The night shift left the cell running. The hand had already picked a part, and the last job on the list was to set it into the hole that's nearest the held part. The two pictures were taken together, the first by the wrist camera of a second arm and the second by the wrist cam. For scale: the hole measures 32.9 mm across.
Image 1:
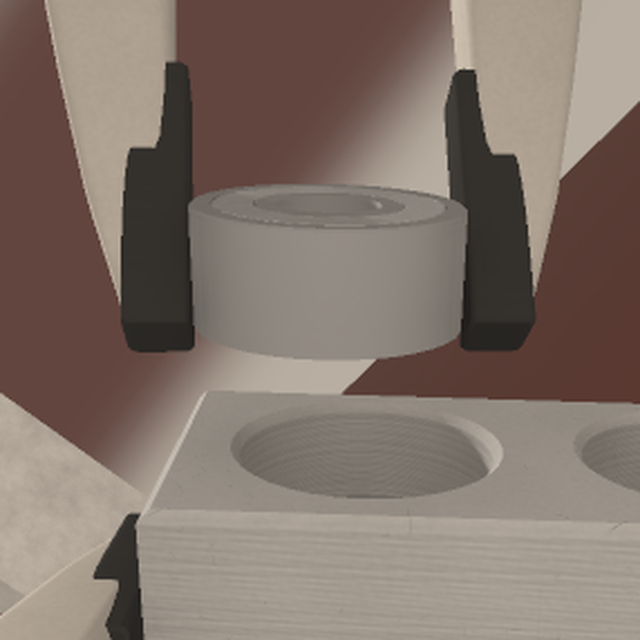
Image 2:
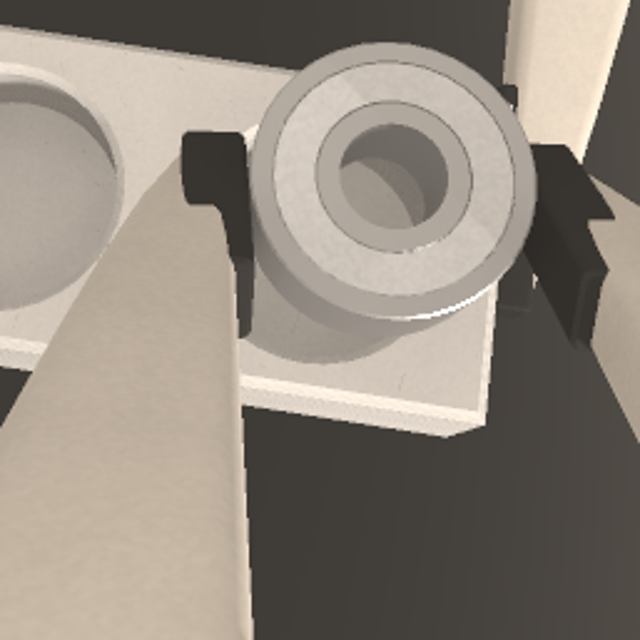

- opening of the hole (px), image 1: [367, 444]
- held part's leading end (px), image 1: [328, 322]
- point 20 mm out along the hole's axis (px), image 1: [370, 290]
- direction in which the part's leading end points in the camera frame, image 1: [-0.03, 0.90, 0.44]
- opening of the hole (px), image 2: [318, 234]
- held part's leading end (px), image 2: [374, 205]
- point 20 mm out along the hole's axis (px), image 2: [337, 197]
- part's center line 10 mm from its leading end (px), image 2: [388, 185]
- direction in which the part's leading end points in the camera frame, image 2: [-0.03, 0.28, 0.96]
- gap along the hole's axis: 1.61 cm
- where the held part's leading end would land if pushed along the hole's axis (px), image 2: [356, 234]
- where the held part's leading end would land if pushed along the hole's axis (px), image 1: [327, 445]

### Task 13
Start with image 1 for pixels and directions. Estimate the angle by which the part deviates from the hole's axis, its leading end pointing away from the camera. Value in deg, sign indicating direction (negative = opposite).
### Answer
0

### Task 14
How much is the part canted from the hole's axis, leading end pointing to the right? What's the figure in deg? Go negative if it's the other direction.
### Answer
0

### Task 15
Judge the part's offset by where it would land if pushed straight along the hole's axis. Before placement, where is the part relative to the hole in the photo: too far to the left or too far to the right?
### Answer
It's too far to the left.

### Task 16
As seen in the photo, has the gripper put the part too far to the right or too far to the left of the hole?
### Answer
It has put it too far to the left.

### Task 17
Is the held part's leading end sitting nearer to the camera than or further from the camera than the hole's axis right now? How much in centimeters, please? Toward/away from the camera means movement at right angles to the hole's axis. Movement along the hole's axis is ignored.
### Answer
nearer, 0.06 cm
